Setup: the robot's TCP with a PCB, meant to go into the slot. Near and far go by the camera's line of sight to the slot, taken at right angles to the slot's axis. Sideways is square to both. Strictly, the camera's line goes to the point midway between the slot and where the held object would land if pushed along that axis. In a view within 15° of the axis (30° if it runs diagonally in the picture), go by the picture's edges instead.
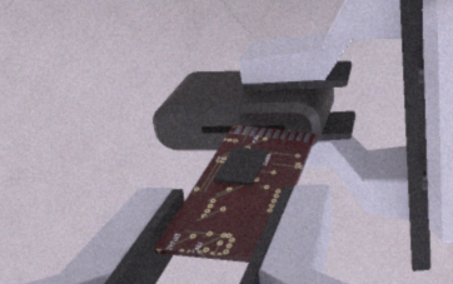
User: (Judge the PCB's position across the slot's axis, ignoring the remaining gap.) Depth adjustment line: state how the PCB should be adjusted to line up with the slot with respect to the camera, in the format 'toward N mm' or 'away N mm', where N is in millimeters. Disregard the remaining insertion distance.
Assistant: away 4.9 mm
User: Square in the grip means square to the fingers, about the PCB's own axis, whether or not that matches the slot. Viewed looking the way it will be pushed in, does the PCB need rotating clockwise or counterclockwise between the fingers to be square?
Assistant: counterclockwise
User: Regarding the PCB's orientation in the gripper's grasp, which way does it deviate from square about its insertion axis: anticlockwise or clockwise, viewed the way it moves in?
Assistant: Clockwise
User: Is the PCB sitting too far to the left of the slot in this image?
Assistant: No
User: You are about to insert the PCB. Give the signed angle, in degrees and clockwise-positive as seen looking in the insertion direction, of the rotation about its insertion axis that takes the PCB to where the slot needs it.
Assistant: -9°
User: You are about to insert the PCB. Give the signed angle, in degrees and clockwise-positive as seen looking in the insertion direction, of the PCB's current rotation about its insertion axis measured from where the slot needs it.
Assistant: +9°
